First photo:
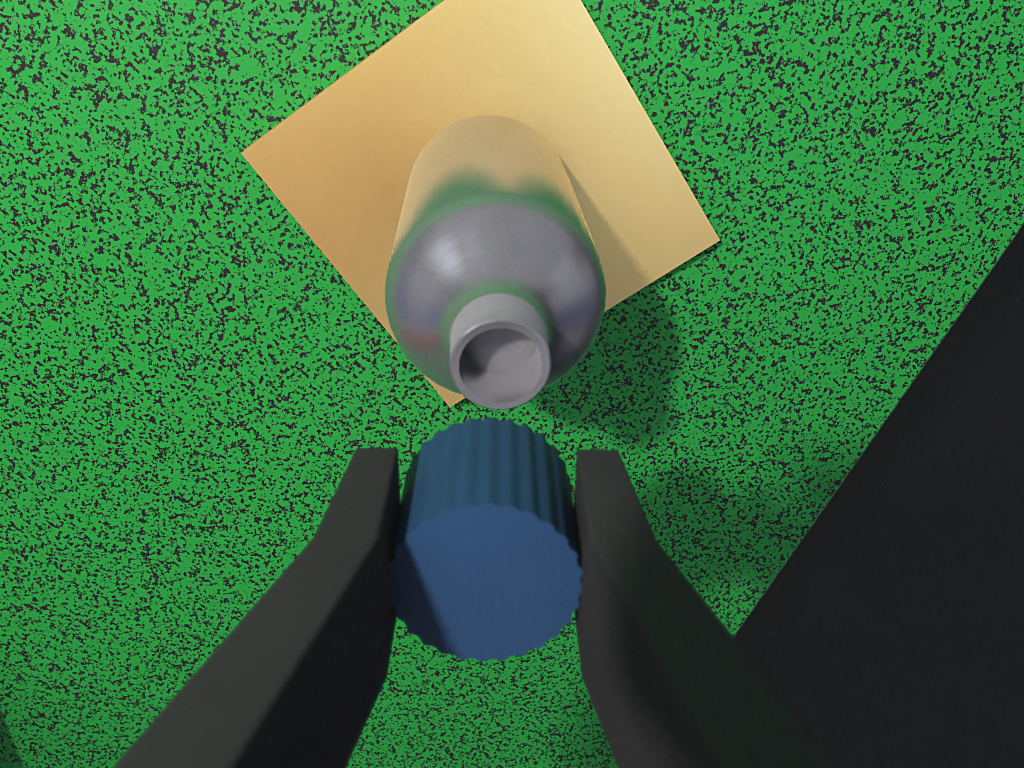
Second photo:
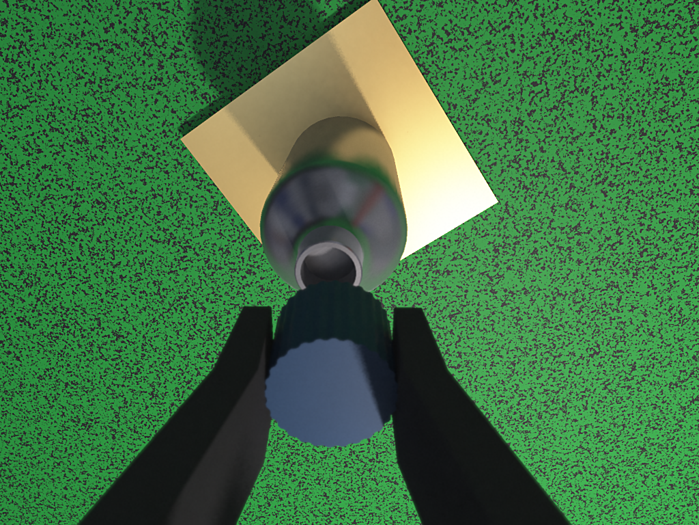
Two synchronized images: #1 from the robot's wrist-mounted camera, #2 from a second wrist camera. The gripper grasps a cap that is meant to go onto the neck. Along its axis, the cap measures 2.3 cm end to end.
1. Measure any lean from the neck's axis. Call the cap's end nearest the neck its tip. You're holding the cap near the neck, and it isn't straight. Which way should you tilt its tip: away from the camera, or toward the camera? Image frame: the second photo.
away
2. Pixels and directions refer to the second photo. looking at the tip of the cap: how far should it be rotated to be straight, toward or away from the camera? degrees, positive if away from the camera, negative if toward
+2°
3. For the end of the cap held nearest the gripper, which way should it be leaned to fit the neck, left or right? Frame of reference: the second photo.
left
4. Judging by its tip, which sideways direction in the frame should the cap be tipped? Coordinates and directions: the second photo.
Right
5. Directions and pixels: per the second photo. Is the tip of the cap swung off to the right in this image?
No.
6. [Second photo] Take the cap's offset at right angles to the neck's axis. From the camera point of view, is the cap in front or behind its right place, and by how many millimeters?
In front, 2.9 mm
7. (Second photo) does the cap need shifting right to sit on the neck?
no
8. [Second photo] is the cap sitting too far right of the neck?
yes
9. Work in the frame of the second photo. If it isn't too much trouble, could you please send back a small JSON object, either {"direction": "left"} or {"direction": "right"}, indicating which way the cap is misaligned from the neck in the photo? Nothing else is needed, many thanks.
{"direction": "right"}
